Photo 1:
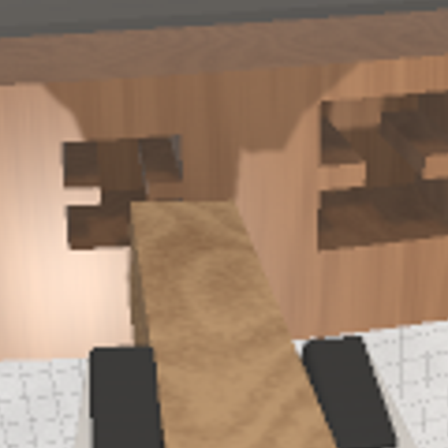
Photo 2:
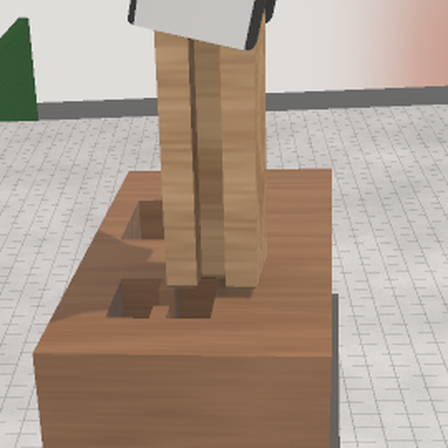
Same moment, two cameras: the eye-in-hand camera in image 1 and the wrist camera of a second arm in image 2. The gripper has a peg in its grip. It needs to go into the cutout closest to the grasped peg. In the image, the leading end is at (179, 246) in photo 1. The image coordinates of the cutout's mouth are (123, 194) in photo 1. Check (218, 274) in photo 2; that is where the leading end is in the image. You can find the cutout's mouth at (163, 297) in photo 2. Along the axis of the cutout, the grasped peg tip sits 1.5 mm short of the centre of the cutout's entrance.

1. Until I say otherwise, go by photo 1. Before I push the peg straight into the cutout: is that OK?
No. Turn the peg 4° counterclockwise, as seen from its tail end. Shift the peg 8.3 mm left and 12.0 mm toward the camera. Then slide it straight in.
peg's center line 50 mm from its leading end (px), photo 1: (217, 398)
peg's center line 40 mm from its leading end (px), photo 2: (212, 87)
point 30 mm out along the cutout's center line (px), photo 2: (157, 158)
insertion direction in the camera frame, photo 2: [0.05, 0.88, 0.47]
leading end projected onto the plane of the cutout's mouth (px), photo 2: (218, 280)
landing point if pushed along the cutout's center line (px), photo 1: (179, 242)
